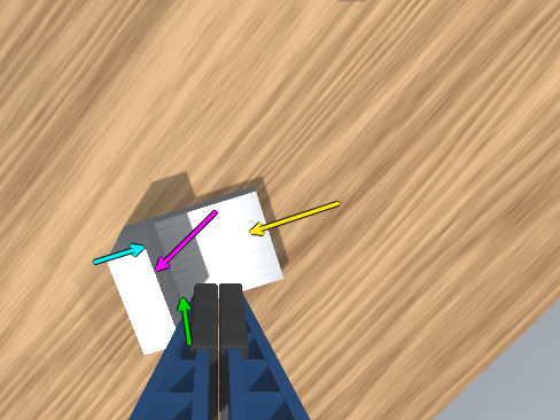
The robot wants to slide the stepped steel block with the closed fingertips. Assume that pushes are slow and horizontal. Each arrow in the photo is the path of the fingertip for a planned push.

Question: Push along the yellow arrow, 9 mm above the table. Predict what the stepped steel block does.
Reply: It slides along with almost no turn.
